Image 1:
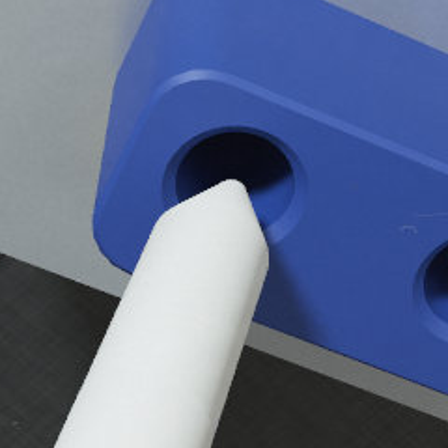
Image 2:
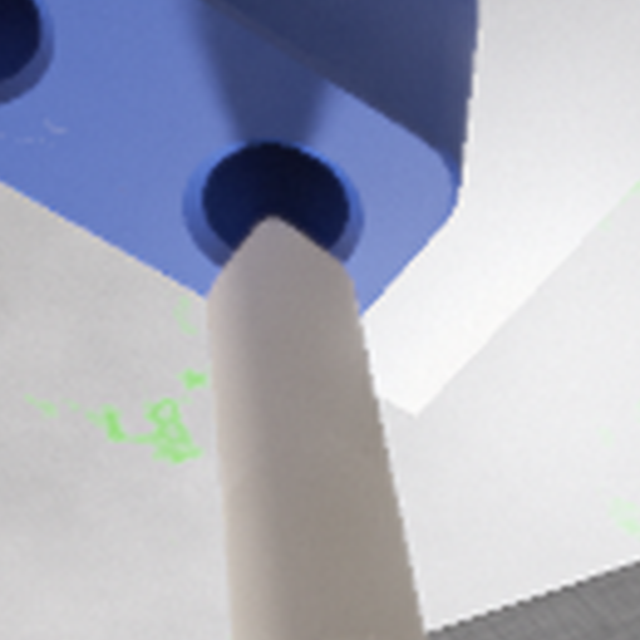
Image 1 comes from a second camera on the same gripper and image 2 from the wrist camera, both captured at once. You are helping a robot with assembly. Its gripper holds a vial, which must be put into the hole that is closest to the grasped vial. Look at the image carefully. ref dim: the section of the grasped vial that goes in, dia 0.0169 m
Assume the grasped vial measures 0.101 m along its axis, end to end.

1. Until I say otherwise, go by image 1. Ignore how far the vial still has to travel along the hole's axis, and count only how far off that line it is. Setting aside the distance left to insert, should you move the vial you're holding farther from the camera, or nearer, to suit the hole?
Farther
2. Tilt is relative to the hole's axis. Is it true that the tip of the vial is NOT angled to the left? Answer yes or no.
yes
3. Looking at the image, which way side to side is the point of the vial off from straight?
Right
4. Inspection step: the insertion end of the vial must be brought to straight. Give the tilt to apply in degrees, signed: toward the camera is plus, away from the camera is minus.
-4°
